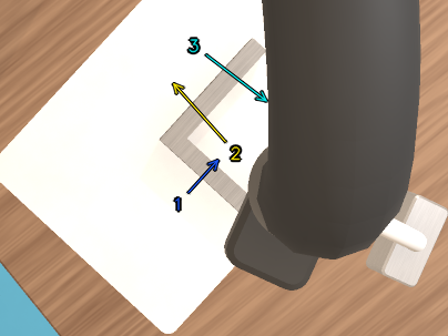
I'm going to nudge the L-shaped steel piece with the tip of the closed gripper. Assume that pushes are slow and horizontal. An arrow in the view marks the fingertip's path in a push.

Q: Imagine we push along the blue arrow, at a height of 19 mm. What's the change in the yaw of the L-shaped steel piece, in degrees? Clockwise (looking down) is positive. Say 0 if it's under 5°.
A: -13
